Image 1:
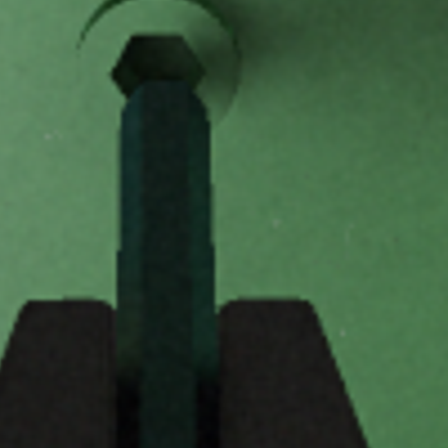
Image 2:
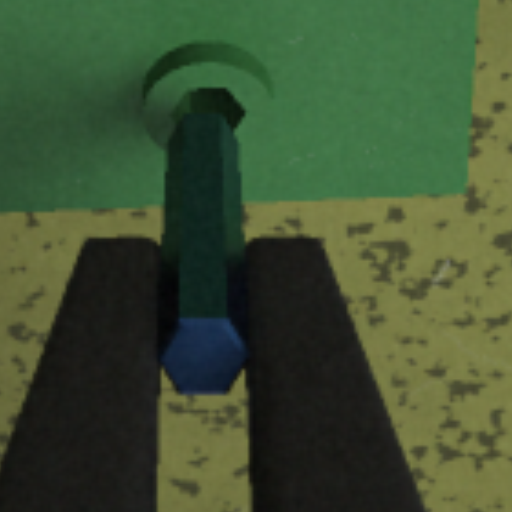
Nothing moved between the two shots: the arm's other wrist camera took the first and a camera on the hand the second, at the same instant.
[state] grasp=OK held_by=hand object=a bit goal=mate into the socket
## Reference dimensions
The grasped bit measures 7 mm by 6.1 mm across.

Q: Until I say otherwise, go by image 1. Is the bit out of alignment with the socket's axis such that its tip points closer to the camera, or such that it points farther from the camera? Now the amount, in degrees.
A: 20.6° closer
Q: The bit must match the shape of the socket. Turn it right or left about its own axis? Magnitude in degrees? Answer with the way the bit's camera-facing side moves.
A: 2.3° left
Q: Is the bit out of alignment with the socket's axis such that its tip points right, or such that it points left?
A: left
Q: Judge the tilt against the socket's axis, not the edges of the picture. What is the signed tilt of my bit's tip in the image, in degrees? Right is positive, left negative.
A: -1.8°
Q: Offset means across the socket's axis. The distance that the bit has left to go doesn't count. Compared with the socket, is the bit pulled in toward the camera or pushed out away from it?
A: Pushed out
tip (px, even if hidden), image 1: (164, 107)
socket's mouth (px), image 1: (157, 73)
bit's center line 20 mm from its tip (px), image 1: (166, 292)
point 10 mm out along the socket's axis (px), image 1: (155, 116)
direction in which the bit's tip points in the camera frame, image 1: [0.00, -0.57, 0.82]
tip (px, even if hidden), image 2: (202, 140)
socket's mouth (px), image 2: (208, 114)
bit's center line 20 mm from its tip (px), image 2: (202, 221)
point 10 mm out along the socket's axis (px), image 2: (210, 181)
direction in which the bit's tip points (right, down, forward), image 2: [0.01, -0.22, 0.98]
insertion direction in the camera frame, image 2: [-0.01, -0.55, 0.83]
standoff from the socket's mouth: 5.2 mm
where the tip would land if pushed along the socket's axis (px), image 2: (202, 106)
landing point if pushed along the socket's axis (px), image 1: (165, 85)
